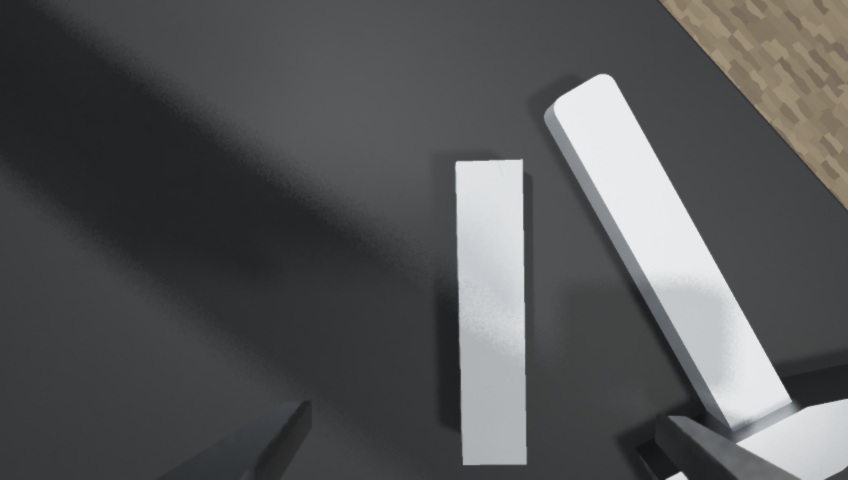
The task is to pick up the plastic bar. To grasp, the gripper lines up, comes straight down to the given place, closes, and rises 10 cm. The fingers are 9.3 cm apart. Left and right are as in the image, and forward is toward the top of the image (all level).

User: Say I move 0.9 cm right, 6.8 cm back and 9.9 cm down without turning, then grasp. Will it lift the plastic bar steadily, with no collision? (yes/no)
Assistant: no
